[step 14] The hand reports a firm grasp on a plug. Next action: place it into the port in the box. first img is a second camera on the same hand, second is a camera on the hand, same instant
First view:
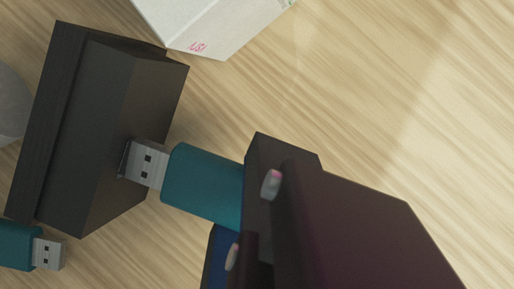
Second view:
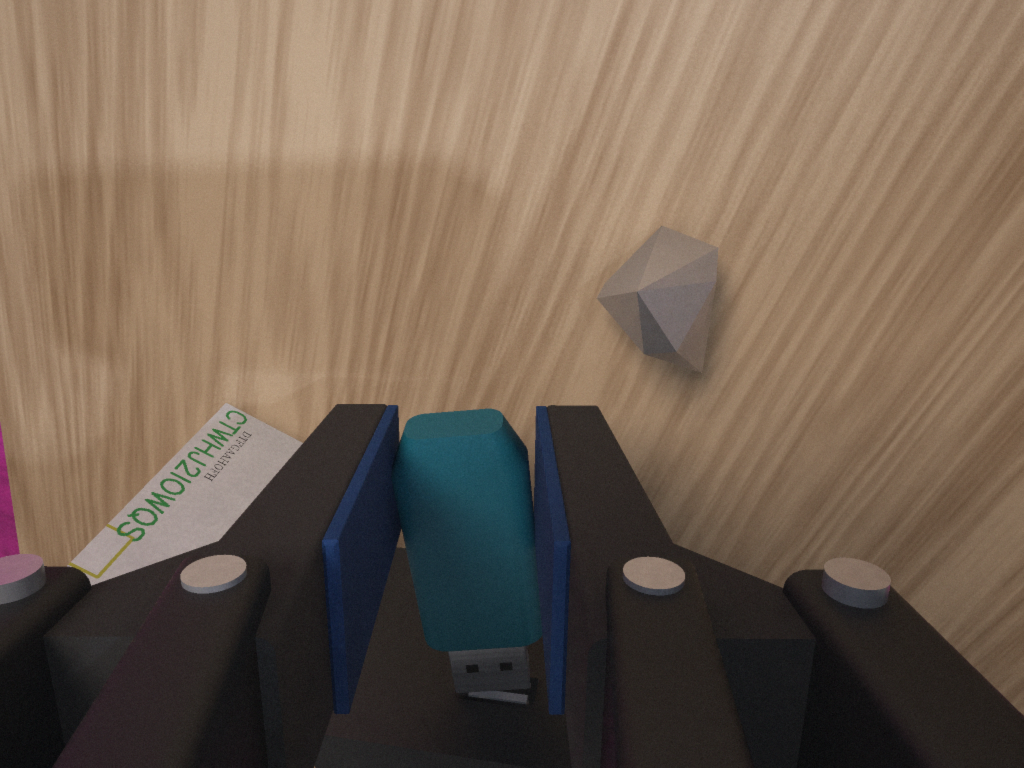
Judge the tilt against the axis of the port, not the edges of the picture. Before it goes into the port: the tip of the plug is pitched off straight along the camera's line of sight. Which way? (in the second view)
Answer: Toward the lens
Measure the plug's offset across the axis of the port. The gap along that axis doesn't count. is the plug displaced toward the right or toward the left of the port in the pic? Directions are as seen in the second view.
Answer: toward the left
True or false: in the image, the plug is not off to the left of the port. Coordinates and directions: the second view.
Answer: False
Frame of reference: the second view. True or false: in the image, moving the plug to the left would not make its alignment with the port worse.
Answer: False
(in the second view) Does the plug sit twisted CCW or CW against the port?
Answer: It sits twisted 12.2° CCW.
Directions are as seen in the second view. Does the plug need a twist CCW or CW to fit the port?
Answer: It needs a 12.2° twist CW.
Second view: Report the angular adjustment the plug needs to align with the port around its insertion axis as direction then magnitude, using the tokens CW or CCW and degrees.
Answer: CW 12.2
